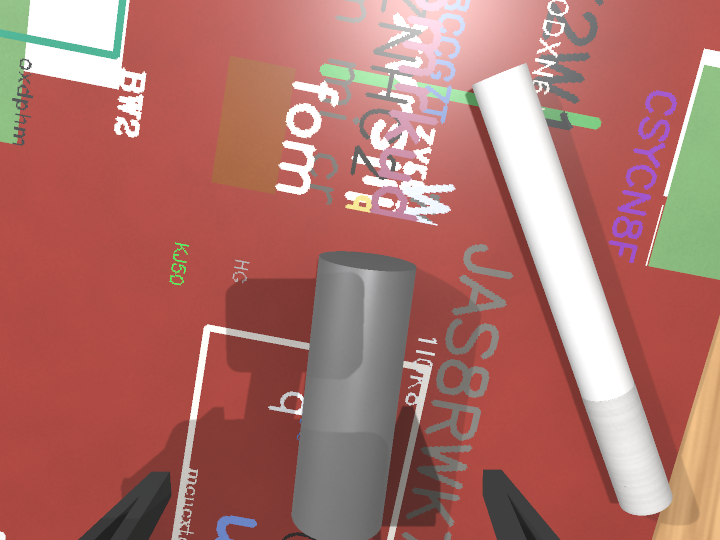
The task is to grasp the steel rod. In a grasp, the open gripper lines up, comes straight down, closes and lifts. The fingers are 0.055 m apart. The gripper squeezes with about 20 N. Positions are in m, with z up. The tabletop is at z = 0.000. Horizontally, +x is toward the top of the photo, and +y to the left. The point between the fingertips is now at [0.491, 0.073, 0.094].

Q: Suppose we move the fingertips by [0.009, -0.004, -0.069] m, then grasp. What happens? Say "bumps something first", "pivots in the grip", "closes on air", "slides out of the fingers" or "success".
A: slides out of the fingers
